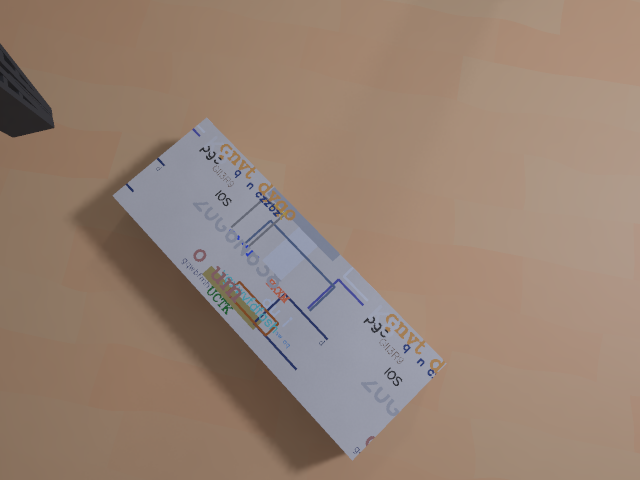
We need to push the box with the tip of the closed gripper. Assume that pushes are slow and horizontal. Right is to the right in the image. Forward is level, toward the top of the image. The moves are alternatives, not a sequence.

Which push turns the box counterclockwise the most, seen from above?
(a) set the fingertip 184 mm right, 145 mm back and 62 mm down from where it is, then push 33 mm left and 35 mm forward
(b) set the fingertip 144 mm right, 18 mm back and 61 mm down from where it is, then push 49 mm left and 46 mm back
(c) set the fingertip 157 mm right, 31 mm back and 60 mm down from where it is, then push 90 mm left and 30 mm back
(c)

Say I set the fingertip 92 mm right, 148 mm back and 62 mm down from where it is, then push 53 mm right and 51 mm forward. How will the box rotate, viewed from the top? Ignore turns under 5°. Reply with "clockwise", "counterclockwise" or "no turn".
counterclockwise

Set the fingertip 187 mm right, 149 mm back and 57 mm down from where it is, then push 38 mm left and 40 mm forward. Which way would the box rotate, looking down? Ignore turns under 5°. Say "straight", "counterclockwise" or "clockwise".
straight

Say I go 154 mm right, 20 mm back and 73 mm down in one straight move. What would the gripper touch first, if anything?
The box

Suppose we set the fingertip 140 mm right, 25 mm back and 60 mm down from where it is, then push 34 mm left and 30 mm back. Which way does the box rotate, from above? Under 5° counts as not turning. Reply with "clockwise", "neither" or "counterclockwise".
neither

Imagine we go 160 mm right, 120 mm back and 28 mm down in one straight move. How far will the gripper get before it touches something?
All the way

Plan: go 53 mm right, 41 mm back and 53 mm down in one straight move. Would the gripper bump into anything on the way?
Yes

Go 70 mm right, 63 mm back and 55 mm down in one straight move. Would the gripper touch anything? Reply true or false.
true
